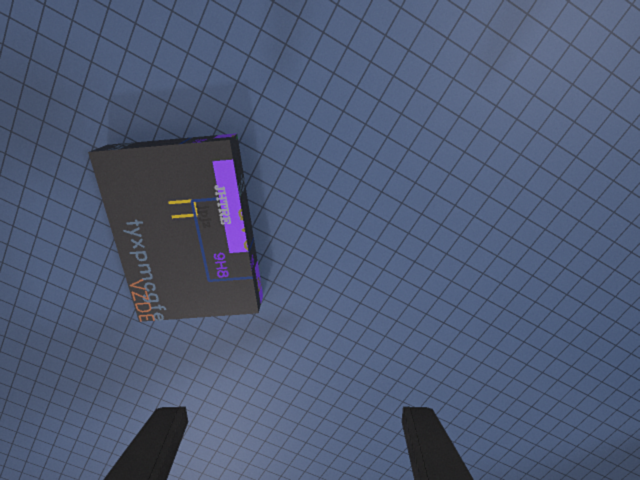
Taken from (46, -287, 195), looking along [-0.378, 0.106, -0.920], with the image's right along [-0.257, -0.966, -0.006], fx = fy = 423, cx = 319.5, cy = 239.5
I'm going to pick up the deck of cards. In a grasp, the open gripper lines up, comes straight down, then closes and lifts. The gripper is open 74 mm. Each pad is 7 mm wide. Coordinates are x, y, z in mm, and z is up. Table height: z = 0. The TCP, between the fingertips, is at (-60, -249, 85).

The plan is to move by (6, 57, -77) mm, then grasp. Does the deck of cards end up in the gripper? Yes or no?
No

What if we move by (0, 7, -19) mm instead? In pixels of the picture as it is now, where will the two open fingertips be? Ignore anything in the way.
(185, 378) and (375, 378)

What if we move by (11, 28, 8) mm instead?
(86, 424) and (313, 424)

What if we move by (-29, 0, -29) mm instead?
(232, 411) and (402, 411)

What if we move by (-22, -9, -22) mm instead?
(244, 408) and (425, 408)

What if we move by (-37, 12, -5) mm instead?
(198, 477) and (386, 477)
